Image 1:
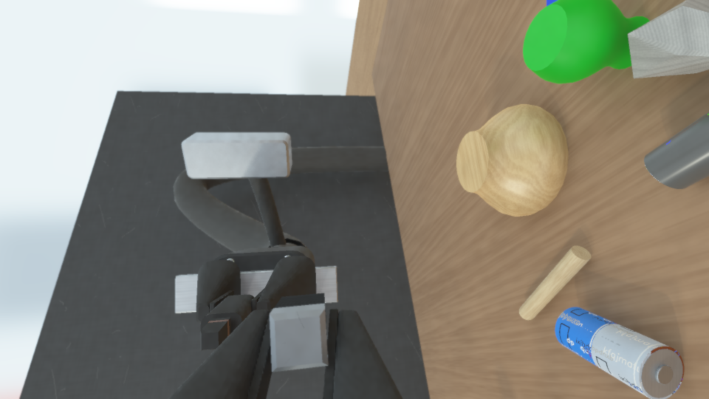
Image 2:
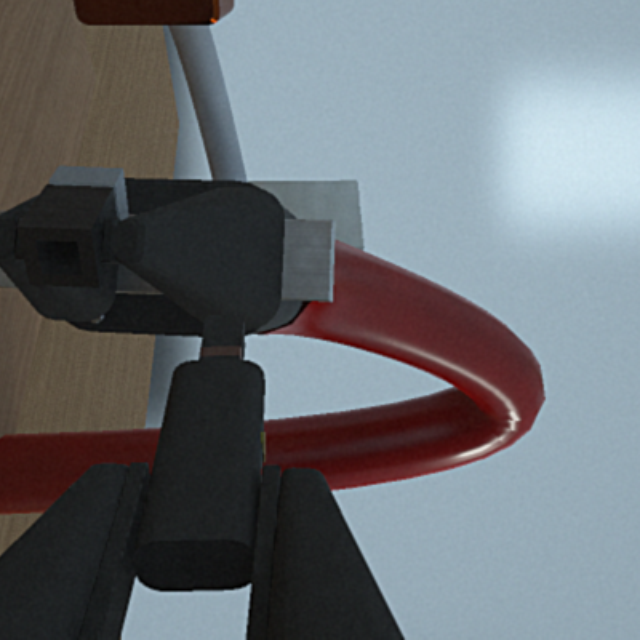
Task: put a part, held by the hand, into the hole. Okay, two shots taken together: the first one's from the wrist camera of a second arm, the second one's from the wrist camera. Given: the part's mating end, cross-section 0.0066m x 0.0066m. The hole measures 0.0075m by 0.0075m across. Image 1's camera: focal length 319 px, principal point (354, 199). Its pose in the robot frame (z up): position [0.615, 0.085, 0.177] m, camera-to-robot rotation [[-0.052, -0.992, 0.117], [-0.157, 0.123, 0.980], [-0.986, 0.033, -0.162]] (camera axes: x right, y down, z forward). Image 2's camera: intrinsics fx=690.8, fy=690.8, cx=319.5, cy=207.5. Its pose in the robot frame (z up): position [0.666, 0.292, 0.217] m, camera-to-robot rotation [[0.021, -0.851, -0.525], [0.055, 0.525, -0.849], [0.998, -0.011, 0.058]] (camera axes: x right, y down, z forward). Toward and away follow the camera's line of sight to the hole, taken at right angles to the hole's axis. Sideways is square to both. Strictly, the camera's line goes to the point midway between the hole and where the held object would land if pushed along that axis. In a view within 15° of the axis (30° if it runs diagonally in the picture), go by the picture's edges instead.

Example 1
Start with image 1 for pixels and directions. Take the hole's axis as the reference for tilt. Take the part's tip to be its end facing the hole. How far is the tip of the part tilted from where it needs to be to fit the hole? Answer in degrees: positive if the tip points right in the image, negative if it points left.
+3°

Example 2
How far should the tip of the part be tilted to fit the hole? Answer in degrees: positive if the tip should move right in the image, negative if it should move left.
-3°

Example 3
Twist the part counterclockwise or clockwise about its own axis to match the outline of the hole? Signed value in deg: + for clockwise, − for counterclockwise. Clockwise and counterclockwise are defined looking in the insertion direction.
2

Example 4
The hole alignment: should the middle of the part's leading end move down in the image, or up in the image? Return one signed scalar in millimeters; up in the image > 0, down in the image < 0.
9

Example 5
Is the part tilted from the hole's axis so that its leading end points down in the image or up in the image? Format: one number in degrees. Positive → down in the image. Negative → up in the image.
3

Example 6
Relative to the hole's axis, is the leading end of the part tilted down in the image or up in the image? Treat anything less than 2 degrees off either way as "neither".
Down
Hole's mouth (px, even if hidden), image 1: (304, 316)
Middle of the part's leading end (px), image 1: (209, 341)
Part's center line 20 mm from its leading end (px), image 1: (225, 322)
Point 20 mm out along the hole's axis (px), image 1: (307, 303)
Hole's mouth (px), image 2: (59, 258)
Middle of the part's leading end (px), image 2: (226, 326)
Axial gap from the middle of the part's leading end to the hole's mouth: 9 mm
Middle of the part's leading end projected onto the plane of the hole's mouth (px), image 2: (232, 294)
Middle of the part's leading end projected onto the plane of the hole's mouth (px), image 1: (198, 350)
